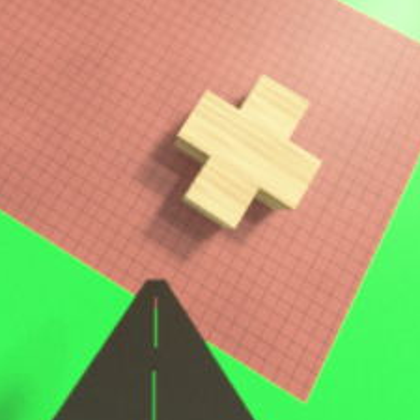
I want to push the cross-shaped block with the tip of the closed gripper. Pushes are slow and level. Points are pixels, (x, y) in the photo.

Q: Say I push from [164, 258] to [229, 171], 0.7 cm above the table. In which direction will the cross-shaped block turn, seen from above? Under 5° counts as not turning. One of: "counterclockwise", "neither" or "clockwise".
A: neither
